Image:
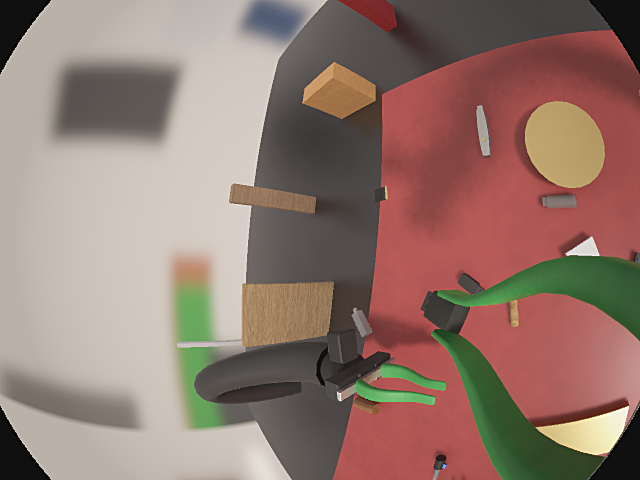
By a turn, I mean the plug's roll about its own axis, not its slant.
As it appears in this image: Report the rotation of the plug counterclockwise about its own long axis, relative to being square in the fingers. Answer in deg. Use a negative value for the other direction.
-19
